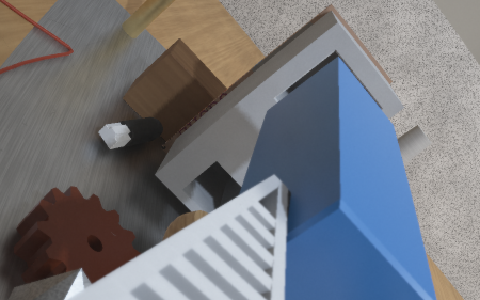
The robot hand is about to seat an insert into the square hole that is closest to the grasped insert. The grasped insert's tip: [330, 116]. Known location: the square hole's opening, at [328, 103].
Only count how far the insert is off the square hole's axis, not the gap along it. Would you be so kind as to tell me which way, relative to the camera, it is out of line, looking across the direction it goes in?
Toward the camera
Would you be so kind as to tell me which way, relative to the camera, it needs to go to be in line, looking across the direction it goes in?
Away from the camera
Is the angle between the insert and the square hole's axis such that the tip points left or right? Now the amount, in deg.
right, 4°
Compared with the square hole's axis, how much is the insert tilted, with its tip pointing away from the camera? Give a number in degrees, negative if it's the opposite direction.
-3
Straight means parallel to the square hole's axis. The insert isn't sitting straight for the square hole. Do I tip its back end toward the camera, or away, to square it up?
Toward
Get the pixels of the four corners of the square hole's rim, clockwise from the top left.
[275, 98], [335, 51], [380, 108], [322, 152]
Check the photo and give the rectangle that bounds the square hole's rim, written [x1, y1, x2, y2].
[275, 51, 380, 152]
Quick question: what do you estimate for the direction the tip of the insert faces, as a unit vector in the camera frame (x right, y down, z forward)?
[0.00, -0.45, 0.89]
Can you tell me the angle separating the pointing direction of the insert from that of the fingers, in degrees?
0°
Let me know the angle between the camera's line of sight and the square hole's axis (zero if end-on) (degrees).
17°
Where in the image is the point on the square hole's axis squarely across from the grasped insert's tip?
[334, 134]
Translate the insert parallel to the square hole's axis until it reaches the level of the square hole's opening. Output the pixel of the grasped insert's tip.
[325, 88]
